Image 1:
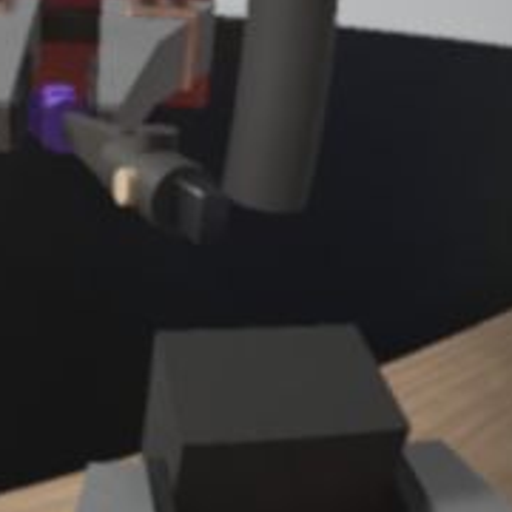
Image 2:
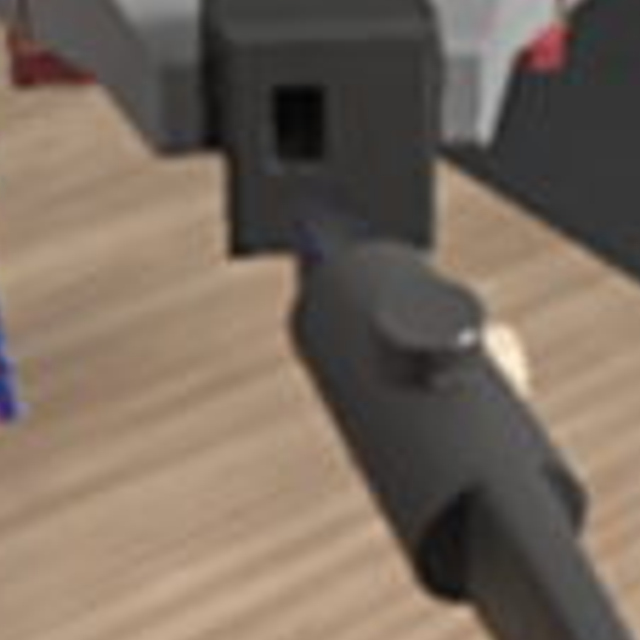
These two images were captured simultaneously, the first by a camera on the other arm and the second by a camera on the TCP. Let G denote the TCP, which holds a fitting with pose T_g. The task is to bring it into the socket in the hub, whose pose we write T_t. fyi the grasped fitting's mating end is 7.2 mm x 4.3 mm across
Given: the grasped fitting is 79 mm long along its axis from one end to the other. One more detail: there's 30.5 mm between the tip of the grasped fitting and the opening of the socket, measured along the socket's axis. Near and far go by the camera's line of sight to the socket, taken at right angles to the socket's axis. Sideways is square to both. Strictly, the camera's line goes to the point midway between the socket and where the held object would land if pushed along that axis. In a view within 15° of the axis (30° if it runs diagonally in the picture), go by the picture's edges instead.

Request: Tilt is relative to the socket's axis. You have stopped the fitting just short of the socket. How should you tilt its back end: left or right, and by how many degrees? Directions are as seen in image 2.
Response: Left, 14°

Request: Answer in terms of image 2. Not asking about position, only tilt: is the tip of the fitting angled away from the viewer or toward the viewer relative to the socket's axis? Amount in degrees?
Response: toward, 11°

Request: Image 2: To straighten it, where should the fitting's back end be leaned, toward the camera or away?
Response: It should be leaned toward the camera.

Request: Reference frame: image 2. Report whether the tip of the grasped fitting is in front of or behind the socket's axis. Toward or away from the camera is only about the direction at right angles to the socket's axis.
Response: in front

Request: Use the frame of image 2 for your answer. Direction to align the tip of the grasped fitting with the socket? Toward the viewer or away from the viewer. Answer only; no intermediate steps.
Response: away

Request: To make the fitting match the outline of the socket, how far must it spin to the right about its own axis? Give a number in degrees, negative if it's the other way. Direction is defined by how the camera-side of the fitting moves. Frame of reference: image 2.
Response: 4

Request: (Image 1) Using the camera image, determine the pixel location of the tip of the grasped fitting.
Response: [214, 219]

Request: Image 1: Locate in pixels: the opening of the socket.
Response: [268, 395]

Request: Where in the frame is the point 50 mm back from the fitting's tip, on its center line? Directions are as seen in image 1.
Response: [89, 139]

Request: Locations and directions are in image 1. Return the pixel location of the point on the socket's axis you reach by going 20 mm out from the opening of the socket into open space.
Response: [227, 289]

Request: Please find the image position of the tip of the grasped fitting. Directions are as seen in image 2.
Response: [319, 236]

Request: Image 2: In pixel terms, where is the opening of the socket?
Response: [297, 127]

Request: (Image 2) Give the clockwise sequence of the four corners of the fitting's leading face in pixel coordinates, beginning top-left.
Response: [287, 199], [346, 186], [350, 270], [293, 284]

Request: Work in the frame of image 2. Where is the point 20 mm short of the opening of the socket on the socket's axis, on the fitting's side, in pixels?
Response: [312, 224]

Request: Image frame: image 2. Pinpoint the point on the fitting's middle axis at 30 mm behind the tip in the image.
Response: [497, 531]

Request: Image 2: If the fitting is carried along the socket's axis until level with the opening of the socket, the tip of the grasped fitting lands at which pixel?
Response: [294, 84]

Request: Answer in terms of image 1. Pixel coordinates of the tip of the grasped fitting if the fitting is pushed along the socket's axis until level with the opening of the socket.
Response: [276, 363]
